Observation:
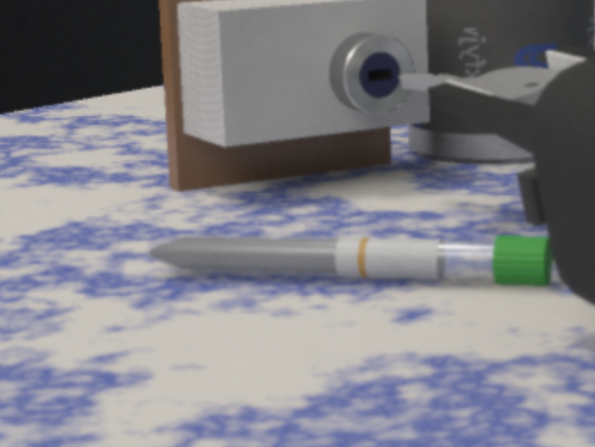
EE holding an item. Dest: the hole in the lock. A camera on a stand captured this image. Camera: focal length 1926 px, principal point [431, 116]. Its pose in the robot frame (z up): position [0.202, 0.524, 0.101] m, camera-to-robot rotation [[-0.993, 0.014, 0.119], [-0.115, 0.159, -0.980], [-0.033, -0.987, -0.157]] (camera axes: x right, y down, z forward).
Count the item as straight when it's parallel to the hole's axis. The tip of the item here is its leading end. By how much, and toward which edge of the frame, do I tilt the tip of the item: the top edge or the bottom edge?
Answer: 5° toward the top edge
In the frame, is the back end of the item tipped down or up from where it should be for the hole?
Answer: up
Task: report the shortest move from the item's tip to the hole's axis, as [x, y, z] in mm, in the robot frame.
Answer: [0.0, 0.0, -0.1]
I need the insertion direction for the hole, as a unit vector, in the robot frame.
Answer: [0.59, -0.81, 0.00]
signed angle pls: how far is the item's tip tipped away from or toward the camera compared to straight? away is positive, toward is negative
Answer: -16°
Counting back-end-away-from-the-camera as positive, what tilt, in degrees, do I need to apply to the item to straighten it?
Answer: -16 degrees
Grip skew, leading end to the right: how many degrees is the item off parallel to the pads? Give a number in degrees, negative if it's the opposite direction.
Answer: -23
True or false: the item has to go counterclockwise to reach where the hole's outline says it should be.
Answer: False.
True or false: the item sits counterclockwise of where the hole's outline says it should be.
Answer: True.
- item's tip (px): [402, 79]
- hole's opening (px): [380, 74]
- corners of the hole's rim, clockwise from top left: [367, 70], [391, 67], [392, 79], [368, 82]
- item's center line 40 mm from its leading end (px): [517, 90]
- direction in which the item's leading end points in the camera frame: [-0.72, -0.08, 0.69]
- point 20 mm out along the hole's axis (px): [416, 82]
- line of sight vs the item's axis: 45°
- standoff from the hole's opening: 12.4 mm
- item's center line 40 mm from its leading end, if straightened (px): [481, 96]
